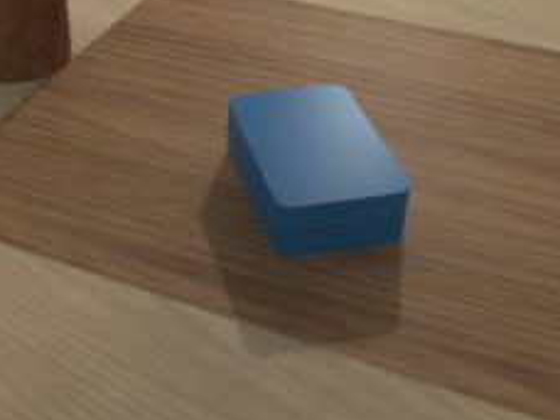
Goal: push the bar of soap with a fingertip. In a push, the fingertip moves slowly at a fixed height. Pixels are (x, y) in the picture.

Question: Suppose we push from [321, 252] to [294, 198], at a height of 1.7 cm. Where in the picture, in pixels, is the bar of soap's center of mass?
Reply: [311, 164]

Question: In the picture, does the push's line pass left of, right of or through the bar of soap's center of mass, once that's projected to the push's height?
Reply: Left of it

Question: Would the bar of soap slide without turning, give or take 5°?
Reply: No
